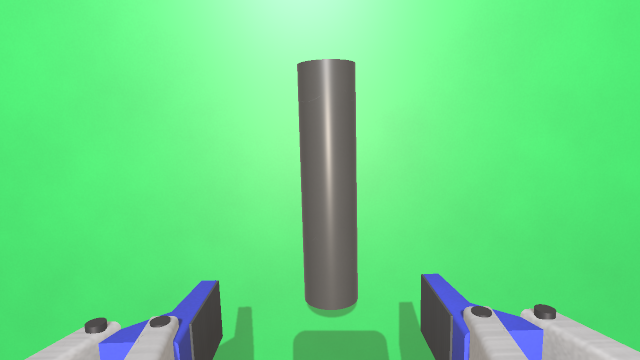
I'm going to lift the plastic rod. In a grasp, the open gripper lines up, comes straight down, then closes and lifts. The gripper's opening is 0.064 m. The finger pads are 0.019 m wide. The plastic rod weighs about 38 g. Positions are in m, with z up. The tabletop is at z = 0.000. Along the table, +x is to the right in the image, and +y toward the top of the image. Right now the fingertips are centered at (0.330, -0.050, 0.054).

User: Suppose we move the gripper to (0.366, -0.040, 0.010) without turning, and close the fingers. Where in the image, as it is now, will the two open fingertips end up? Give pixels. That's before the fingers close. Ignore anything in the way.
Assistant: (329, 237) and (475, 233)

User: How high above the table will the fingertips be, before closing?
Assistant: 0.010 m

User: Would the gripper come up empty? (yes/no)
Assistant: yes
